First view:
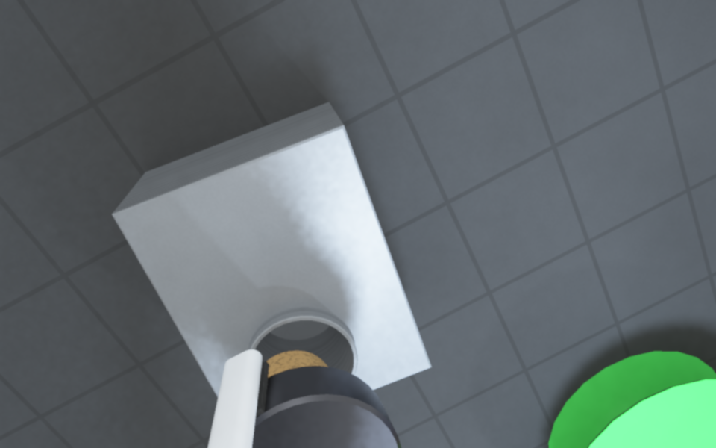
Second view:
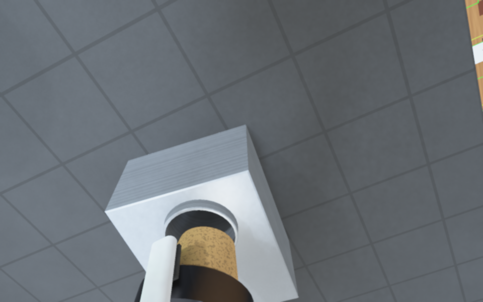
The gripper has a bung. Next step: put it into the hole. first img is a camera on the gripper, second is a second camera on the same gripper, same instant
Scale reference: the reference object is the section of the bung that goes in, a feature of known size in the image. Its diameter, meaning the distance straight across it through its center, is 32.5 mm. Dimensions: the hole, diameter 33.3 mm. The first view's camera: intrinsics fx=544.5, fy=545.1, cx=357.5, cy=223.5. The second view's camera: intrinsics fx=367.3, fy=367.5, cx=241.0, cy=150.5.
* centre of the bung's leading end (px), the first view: (292, 387)
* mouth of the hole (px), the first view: (303, 364)
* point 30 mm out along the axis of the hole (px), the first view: (308, 430)
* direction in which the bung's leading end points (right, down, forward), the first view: [-0.24, -0.26, 0.94]
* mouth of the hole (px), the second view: (200, 237)
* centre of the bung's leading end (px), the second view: (207, 245)
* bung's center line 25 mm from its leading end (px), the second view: (197, 296)
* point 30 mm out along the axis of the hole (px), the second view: (194, 290)
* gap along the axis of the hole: 7.9 mm
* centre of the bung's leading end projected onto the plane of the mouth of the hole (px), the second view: (208, 233)
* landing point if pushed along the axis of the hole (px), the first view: (291, 372)
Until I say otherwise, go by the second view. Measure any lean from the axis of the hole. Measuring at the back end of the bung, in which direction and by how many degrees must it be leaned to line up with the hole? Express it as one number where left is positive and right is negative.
-5.0°
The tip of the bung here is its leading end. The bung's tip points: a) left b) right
b
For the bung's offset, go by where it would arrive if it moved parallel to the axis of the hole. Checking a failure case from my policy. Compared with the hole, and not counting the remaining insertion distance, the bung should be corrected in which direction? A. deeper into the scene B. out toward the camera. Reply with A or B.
A
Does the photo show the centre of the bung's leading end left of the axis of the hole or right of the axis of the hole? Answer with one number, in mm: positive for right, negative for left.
3.6
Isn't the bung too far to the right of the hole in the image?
Yes
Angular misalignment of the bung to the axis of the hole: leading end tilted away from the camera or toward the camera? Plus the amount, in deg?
toward, 6.0 deg
